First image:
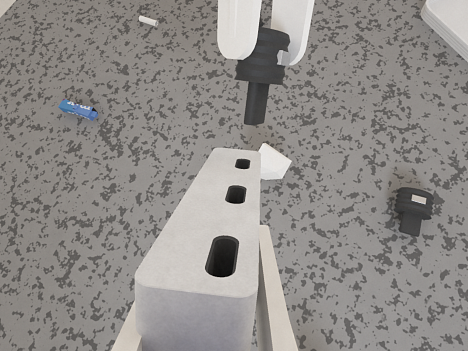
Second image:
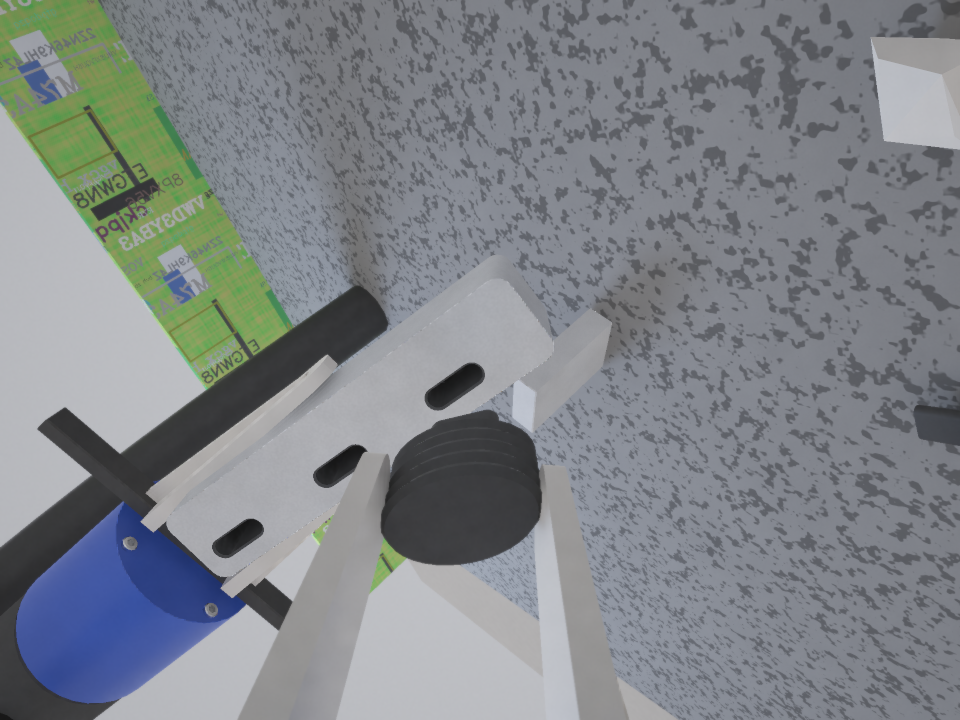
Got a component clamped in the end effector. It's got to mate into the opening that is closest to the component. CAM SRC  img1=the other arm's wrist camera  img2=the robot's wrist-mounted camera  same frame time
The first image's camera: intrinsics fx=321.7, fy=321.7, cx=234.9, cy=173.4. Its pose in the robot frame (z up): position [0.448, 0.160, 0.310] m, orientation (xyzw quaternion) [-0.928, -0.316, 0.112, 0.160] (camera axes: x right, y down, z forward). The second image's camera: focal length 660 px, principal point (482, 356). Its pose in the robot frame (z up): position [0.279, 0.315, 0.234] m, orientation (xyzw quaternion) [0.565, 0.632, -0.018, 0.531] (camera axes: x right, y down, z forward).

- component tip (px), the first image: (254, 123)
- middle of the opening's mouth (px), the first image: (242, 163)
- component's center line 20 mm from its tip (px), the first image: (259, 79)
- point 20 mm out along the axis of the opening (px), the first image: (246, 122)
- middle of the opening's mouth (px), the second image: (454, 386)
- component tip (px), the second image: (465, 423)
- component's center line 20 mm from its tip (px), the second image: (463, 466)
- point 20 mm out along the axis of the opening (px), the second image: (449, 418)
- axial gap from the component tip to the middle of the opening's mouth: 19.7 mm
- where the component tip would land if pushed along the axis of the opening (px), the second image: (468, 392)
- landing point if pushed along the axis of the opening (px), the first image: (250, 163)
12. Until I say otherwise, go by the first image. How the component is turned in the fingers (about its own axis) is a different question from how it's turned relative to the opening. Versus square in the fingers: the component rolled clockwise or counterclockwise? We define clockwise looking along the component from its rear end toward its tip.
counterclockwise
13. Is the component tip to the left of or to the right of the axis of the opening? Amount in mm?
3.5 mm right
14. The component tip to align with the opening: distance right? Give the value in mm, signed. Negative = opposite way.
-3.5
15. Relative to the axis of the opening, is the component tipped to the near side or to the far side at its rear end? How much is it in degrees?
1° to the far side
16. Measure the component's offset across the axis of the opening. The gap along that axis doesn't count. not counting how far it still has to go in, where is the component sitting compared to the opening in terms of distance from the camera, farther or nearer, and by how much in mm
farther, 2.1 mm
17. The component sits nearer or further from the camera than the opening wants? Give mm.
Further, 2.1 mm.
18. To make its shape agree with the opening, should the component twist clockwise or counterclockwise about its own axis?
counterclockwise
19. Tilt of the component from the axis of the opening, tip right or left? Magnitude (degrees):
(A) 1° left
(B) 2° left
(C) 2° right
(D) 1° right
B
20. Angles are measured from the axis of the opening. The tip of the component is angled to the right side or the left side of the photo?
It is angled to the left side.
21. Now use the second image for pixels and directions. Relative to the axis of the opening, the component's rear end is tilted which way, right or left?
right
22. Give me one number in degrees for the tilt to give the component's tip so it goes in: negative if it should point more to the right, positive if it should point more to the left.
-2°
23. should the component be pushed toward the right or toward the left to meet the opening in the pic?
toward the left
